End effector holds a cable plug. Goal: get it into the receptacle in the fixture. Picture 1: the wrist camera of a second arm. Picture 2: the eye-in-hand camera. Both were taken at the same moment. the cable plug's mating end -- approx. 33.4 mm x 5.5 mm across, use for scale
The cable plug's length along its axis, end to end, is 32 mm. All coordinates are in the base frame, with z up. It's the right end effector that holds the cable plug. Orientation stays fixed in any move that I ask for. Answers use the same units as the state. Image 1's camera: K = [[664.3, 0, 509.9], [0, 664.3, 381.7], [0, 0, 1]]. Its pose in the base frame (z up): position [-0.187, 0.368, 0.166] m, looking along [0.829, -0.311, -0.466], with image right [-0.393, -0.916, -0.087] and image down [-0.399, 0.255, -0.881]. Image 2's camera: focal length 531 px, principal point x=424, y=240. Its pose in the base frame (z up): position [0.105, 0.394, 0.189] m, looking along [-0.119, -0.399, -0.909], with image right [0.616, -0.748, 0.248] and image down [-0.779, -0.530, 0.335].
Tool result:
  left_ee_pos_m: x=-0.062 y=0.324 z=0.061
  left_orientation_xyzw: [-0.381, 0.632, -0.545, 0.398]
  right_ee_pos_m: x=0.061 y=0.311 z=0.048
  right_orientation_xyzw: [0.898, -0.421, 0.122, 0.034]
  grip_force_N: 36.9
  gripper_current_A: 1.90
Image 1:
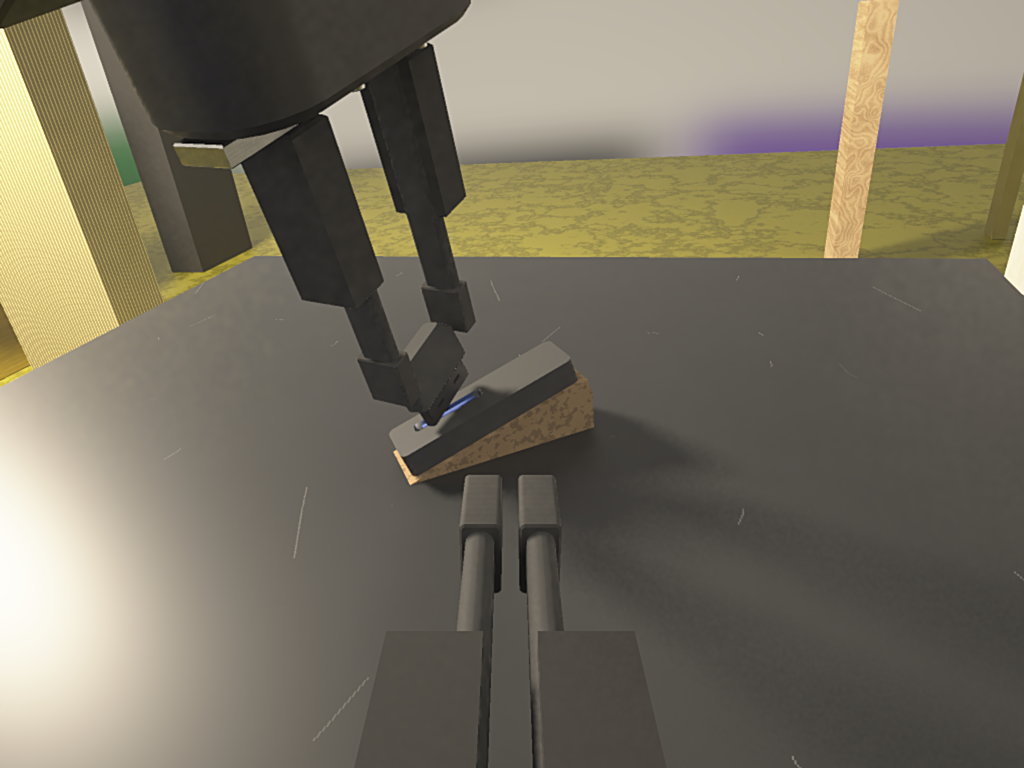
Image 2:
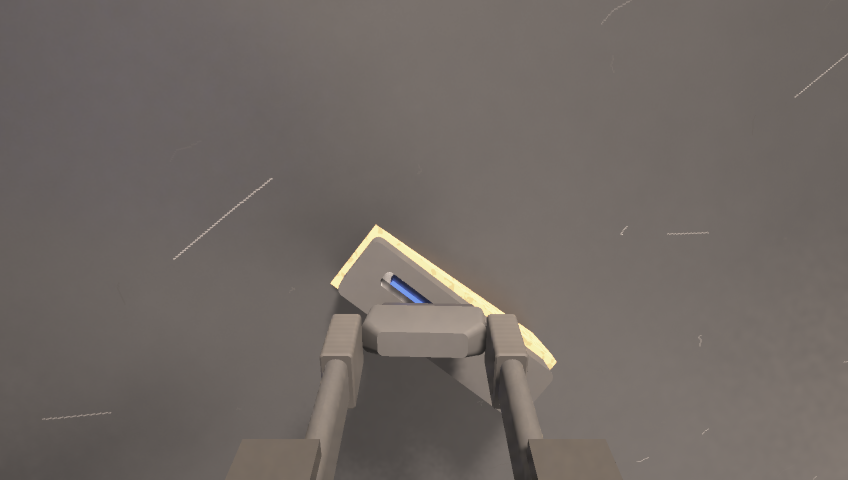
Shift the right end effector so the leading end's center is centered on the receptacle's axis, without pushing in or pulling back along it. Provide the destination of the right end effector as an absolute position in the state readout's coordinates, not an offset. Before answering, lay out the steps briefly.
Now at x=0.061 y=0.311 z=0.048
Move by x=-0.001 y=0.003 z=-0.001
x: 0.061 - 0.001 = 0.060
y: 0.311 + 0.003 = 0.314
z: 0.048 - 0.001 = 0.047
=> x=0.060 y=0.314 z=0.047
